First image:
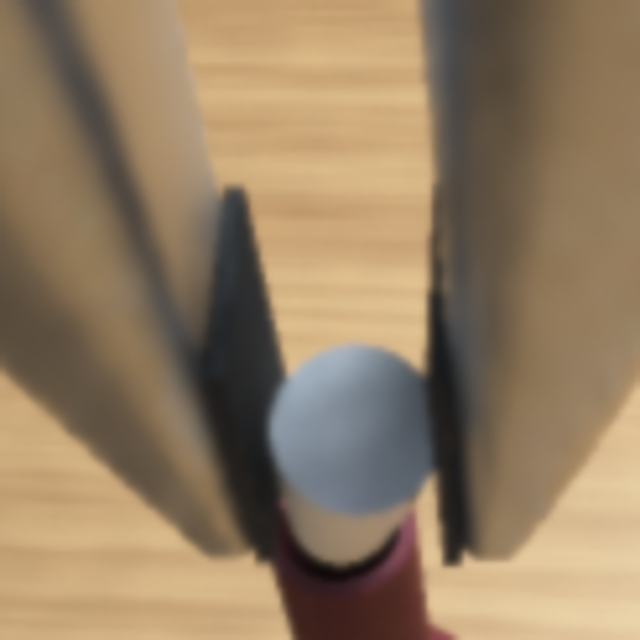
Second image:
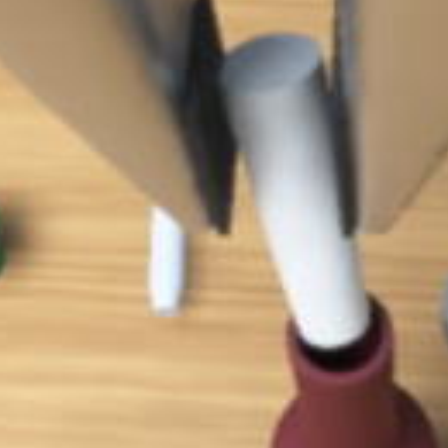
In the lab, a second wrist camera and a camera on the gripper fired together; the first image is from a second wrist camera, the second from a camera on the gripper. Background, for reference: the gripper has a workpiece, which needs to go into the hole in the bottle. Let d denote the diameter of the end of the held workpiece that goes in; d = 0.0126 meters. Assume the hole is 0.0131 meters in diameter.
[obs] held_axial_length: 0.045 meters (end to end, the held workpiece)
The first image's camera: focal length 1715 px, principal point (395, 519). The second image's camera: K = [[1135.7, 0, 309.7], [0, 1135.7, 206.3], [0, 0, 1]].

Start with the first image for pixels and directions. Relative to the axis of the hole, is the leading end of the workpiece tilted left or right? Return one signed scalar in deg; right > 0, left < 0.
-3
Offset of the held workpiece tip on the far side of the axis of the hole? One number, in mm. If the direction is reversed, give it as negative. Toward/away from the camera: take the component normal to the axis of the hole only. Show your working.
The first image: leading end at (341, 512), hole at (339, 525)
The second image: leading end at (334, 319), hole at (339, 332)
Let g be the gap along the axis, d the offset away from the first image's camera, and s the offset to the right in the first image
s ≈ 0.5 mm
In the first image it looks 1.3 mm out along the axis: 0.48 g + 0.88 d = 1.3
In the second image it looks 2.0 mm out along the axis: 0.4 g - 0.91 d - 0.09 s = 2.0
Solving: g = 3.8 mm, d = -0.6 mm
Answer: -0.6
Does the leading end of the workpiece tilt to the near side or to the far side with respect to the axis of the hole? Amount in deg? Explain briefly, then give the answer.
Leading end at (341, 512)
30 mm back along its center line: (351, 462)
If it were straight, that would be at (307, 346)
The difference has a component of 108.6 px to the near side
At about 9.83 px/mm, that's 108.6 / 9.83 = 11.0 mm
Its back end leans asin(11.0 / 30) = 22° that way, so its leading end points to the far side
Answer: 22 deg to the far side
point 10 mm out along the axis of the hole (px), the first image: (329, 477)
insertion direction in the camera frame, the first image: [0.07, 0.48, 0.88]
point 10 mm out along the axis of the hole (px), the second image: (335, 304)
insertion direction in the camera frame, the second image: [0.07, 0.50, 0.86]
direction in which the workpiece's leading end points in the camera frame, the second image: [0.19, 0.76, 0.62]
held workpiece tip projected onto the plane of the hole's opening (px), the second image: (335, 330)
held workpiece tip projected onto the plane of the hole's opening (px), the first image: (344, 529)
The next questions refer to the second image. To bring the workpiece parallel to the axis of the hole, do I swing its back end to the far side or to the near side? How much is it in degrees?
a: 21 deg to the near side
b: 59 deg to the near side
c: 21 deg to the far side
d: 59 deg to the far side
a
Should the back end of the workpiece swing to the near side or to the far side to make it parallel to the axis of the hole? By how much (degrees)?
21 deg to the near side
